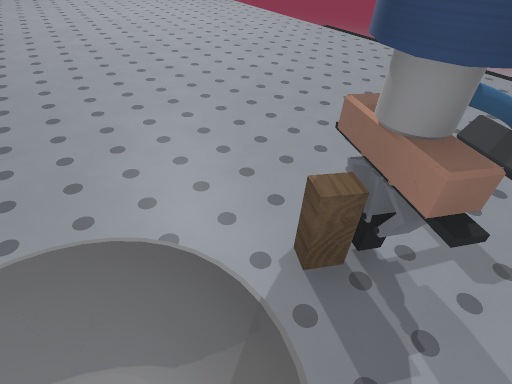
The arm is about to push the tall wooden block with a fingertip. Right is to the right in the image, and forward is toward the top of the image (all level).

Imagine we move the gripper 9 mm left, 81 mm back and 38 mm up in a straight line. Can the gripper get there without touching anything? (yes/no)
no
